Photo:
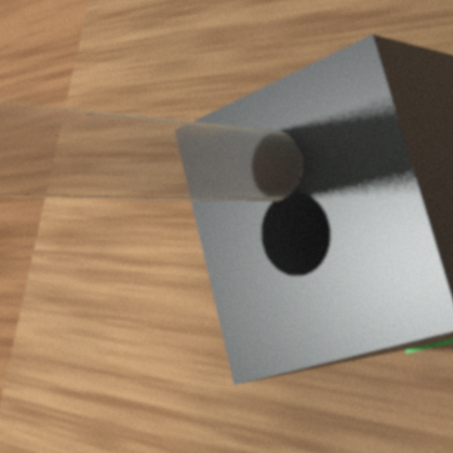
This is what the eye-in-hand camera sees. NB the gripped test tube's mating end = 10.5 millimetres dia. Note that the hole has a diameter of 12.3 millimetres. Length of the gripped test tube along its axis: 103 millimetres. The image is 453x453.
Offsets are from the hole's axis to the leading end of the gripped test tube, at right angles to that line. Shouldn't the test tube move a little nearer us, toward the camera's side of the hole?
Yes
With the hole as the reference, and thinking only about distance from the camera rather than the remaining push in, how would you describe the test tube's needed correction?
Closer to the camera
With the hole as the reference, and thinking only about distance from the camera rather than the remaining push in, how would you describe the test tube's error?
Further from the camera than the target
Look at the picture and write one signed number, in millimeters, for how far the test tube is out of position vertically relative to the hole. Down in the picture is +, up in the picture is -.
-9.9 mm
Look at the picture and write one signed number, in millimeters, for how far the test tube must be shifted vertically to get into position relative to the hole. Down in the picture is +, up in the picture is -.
+9.9 mm
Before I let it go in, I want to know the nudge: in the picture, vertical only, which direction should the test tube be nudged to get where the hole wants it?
Down
